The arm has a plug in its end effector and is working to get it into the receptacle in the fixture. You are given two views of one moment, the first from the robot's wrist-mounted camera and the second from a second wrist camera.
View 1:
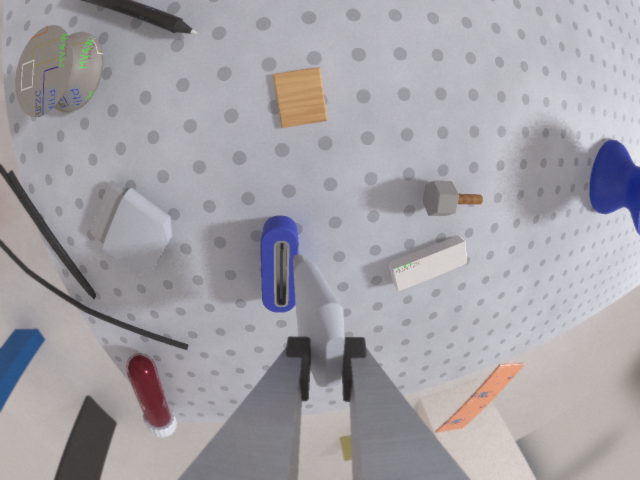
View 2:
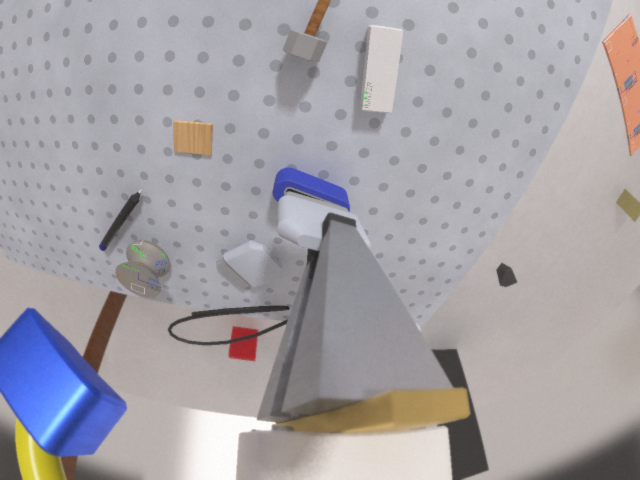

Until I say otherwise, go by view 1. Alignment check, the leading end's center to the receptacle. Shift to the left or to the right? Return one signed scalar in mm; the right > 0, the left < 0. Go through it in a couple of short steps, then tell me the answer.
Leading end at [299, 289], receptacle at [281, 276]
Gap along the axis ≈ 13.9 mm
Pushed straight in, it lands at [298, 272]
Its miss has a component of 17.0 px to the right
Scale that way ≈ 2.12 px/mm
Offset = 17.0 / 2.12 = 8.0 mm
Answer: -8.0
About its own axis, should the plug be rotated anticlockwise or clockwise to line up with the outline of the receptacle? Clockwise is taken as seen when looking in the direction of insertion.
clockwise
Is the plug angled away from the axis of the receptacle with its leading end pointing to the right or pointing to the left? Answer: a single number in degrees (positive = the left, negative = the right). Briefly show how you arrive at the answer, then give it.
Leading end at [299, 289]
30 mm back along its center line: [321, 337]
If it were straight, that would be at [304, 339]
The difference has a component of 17.7 px to the right
At about 2.88 px/mm, that's 17.7 / 2.88 = 6.1 mm
Its tail end leans asin(6.1 / 30) = 12° that way, so its leading end points to the left
Answer: 12
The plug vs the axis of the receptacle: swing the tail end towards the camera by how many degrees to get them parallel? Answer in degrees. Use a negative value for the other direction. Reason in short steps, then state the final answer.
Leading end at [299, 289]
30 mm back along its center line: [321, 337]
If it were straight, that would be at [304, 339]
The difference has a component of 0.3 px further from the camera
At about 2.0 px/mm, that's 0.3 / 2.0 = 0.2 mm
Its tail end leans asin(0.2 / 30) = 0° that way
Answer: 0
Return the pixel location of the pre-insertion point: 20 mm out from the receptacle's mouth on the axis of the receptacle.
[281, 302]
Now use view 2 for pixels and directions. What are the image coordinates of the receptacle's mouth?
[314, 201]
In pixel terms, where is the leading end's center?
[316, 203]
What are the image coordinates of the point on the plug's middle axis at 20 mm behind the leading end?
[321, 220]
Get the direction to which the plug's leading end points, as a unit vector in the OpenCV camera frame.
[-0.14, -0.52, 0.84]
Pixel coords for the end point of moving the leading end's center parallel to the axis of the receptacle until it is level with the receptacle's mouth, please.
[316, 189]
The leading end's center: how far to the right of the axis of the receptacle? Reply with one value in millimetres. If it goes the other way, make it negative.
1.5
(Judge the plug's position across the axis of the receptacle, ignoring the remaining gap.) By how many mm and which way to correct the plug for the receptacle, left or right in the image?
1.5 mm left
